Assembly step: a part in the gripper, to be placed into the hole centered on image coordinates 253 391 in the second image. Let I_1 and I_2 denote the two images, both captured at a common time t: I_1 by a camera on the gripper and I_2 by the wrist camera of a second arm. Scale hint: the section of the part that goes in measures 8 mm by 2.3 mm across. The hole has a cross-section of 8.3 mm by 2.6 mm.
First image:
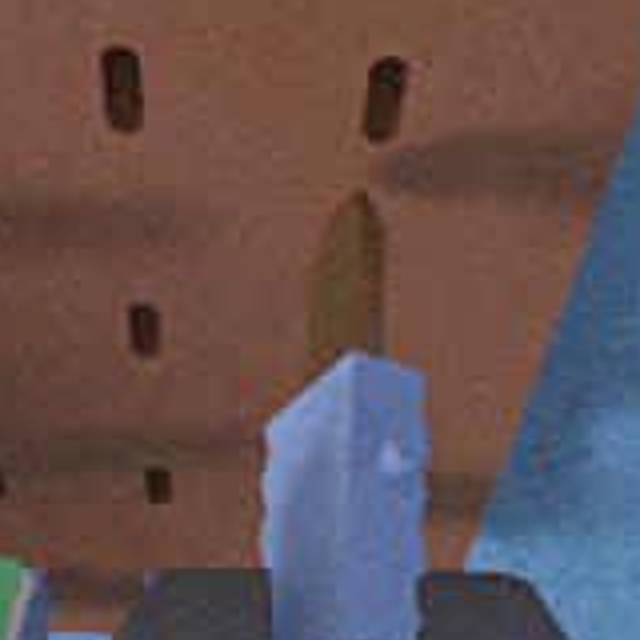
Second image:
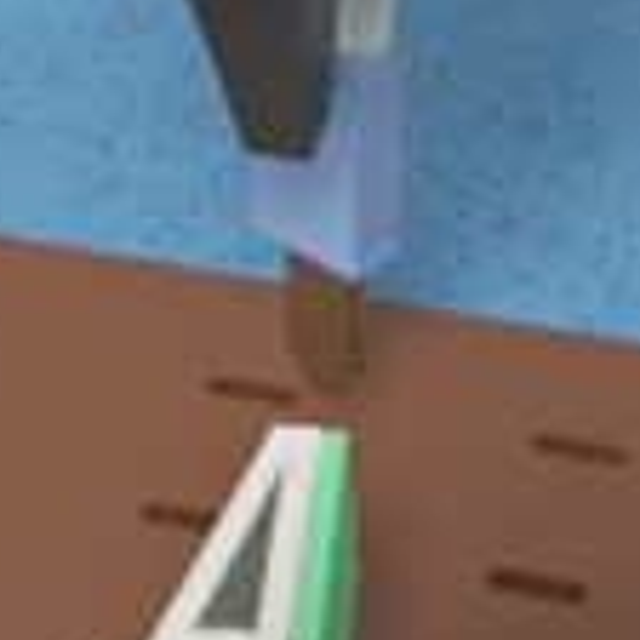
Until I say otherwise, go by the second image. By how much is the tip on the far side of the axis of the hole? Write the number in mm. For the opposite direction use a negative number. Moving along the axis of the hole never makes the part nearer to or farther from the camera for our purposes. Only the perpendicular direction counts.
-4
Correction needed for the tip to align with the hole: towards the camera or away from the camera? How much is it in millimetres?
4 mm away
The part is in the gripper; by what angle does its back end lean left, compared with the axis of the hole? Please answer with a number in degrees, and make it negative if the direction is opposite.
0
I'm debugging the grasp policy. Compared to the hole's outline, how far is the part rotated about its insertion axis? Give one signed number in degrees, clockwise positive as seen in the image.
27°
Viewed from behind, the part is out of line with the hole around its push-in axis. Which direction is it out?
Clockwise
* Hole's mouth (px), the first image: (385, 101)
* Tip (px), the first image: (348, 205)
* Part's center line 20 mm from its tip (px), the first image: (341, 458)
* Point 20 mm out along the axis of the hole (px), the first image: (383, 361)
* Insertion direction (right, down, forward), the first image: [0.04, -0.92, 0.38]
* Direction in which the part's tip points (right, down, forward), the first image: [0.05, -0.92, 0.38]
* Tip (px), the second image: (324, 390)
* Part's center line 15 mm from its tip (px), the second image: (324, 245)
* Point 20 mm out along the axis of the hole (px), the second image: (248, 198)
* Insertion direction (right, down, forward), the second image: [-0.01, 0.75, 0.66]
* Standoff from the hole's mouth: 3 mm
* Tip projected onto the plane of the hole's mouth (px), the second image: (324, 418)
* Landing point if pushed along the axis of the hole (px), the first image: (348, 169)
